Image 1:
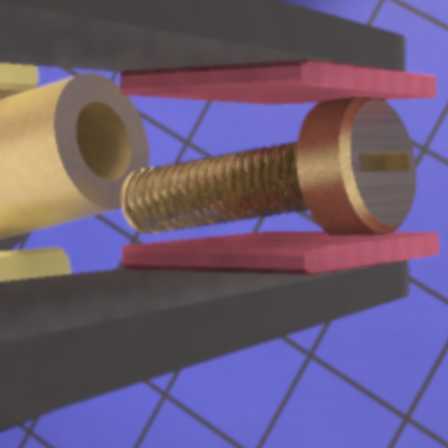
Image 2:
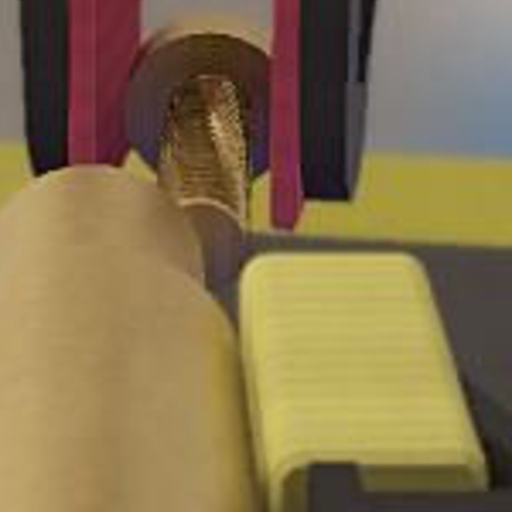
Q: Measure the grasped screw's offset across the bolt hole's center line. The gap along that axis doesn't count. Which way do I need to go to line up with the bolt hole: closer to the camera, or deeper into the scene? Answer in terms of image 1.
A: Deeper into the scene.

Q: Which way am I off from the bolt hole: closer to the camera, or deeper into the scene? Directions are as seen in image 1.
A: Closer to the camera.

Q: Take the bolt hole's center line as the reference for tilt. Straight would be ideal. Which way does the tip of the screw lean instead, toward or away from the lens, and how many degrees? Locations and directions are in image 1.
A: Away from the lens, 3°

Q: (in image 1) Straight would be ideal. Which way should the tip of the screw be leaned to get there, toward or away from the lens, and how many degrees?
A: Toward the lens, 3°

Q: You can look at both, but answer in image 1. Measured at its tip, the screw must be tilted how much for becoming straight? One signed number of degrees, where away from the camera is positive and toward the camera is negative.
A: -3°

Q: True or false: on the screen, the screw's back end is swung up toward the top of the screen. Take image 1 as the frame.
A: False

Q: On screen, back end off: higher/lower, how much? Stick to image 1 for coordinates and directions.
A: Lower, 4°

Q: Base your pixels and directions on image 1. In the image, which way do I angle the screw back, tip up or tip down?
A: Tip down

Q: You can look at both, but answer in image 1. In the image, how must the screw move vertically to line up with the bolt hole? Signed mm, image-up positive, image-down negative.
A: +6 mm
